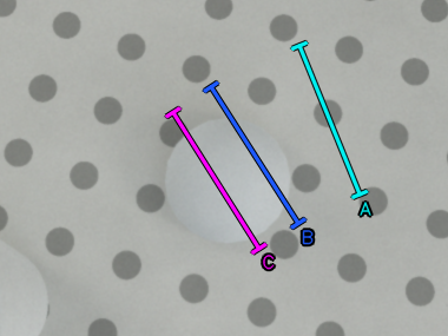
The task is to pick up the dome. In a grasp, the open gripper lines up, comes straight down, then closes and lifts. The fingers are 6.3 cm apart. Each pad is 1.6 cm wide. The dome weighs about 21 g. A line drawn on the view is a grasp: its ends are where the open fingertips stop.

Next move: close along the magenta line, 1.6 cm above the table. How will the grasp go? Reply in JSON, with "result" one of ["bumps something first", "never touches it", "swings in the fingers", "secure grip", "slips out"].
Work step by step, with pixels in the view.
Open fingertips: [173, 112] and [259, 248]
Way in: clear.
The fingers overlap it by 1.0 cm from their tips.
They meet a corner or a slope.
That's too steep for friction to hold.
Answer: {"result": "slips out"}
